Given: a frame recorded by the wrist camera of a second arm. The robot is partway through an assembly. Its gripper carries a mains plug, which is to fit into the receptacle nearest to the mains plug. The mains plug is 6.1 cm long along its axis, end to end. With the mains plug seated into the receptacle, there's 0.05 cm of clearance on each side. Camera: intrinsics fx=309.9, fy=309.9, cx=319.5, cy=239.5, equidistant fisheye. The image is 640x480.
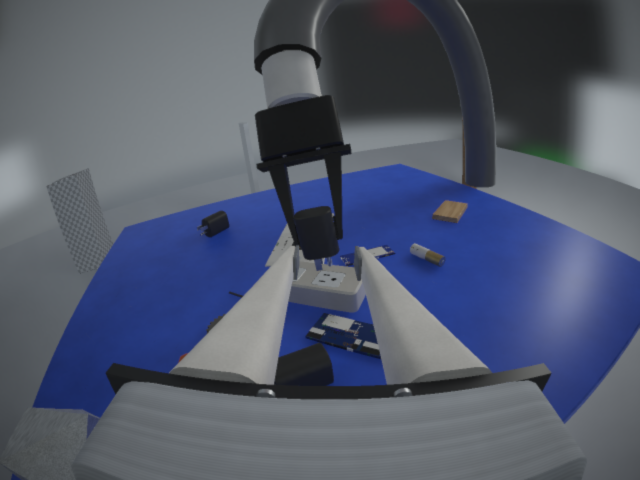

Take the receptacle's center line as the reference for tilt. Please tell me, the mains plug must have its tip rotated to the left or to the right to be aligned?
To the left.
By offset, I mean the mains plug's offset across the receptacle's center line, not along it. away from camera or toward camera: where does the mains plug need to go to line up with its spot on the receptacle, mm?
away from camera, 5.7 mm
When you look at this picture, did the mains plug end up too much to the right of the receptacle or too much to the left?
left
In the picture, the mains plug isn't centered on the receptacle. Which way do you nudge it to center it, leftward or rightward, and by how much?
Rightward, 2.4 mm
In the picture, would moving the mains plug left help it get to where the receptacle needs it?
No
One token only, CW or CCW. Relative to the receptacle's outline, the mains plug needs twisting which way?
CW
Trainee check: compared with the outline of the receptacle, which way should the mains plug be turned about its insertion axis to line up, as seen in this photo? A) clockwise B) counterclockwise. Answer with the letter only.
A
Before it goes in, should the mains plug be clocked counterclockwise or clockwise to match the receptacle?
clockwise
